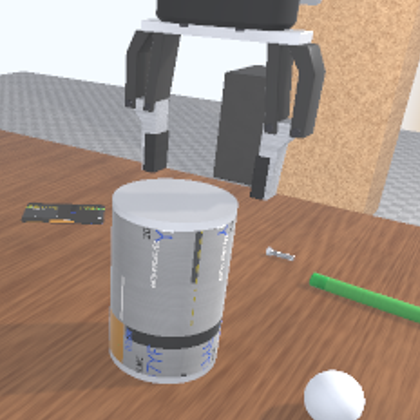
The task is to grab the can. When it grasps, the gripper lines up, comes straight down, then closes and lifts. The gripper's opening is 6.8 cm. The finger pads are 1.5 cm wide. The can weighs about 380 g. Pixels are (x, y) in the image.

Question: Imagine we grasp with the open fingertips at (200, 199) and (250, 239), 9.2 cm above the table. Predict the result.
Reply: It slips out as the fingers close.
